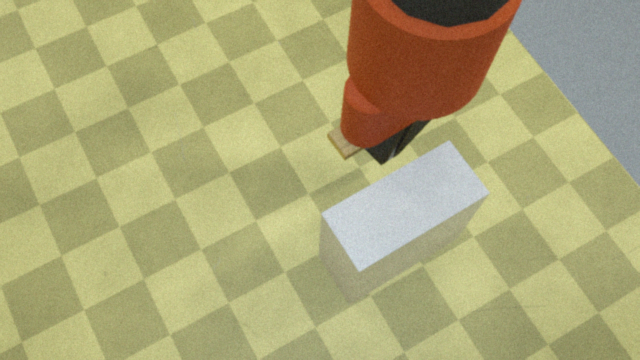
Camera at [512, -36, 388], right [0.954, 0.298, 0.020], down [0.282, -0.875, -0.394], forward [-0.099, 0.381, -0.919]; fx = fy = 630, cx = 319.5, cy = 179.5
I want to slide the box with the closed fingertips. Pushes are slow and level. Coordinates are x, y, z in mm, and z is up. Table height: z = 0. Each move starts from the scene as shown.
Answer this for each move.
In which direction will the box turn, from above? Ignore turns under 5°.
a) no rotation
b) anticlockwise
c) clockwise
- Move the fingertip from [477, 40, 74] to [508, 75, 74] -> a
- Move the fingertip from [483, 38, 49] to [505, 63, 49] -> a
